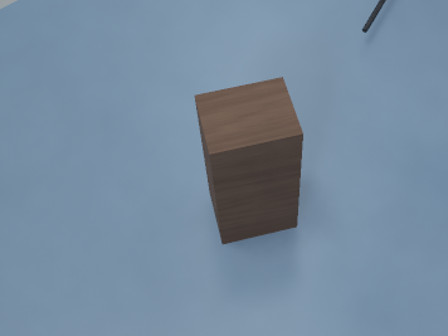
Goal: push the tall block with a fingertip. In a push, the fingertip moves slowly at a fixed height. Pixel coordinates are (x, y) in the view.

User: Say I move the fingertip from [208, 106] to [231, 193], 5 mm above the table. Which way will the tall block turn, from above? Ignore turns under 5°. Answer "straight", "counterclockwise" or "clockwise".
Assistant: counterclockwise
